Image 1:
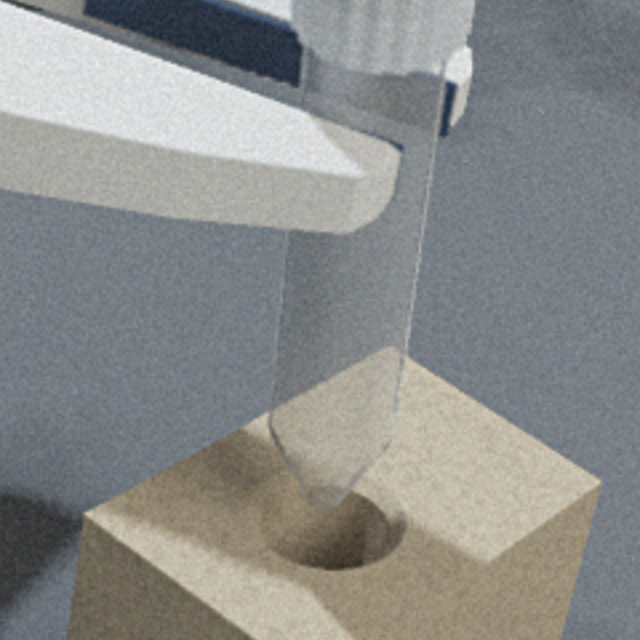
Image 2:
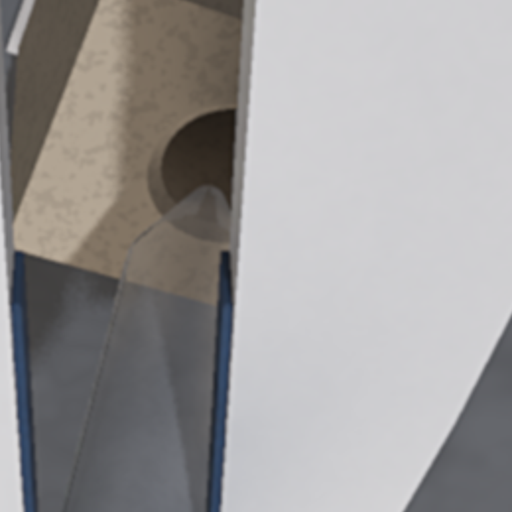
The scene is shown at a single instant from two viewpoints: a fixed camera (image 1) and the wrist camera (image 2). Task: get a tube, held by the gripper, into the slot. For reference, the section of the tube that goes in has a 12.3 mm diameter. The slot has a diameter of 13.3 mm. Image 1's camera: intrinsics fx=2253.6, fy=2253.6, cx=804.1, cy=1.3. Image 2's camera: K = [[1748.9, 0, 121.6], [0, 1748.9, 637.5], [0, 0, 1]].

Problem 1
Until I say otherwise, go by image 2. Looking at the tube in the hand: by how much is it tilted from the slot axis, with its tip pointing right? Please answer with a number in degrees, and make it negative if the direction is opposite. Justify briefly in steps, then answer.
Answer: Tip at (208, 199)
30 mm back along its center line: (159, 419)
If it were straight, that would be at (219, 424)
The difference has a component of 59.3 px left
At about 11.99 px/mm, that's 59.3 / 11.99 = 4.9 mm
Its back end leans asin(4.9 / 30) = 9° that way, so its tip points right
Answer: 9
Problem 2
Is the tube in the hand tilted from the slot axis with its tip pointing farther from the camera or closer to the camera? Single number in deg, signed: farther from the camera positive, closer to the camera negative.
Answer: 1
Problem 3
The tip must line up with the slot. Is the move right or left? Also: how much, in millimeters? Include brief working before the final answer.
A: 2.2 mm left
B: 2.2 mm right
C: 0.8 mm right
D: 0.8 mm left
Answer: Tip at (208, 199), slot at (230, 176)
Gap along the axis ≈ 3.8 mm
Pushed straight in, it lands at (207, 174)
Its miss has a component of 23.0 px left
Scale that way ≈ 10.5 px/mm
Offset = 23.0 / 10.5 = 2.2 mm
Answer: B
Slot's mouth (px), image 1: (328, 516)
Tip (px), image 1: (323, 499)
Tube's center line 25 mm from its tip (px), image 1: (344, 318)
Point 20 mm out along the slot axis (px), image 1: (359, 357)
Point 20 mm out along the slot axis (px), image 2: (239, 316)
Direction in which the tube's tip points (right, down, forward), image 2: [0.17, -0.77, 0.62]
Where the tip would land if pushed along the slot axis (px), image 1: (317, 528)
